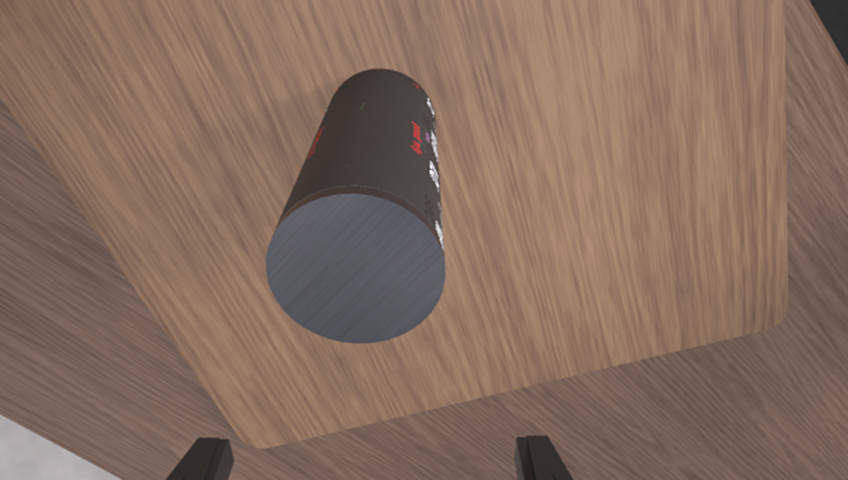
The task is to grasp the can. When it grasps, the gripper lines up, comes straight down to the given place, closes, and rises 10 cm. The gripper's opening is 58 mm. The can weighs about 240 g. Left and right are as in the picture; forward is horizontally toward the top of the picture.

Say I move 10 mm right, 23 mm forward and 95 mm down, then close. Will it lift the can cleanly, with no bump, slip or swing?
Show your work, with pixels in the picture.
Open fingertips: (330, 164) and (509, 163)
Their height above the table: 102 mm
Way in: a finger hits the can at (314, 219).
Answer: No.

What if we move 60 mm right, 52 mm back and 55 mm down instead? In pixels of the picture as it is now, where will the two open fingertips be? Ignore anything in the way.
(484, 420) and (659, 419)

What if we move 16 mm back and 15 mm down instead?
(260, 443) and (501, 442)
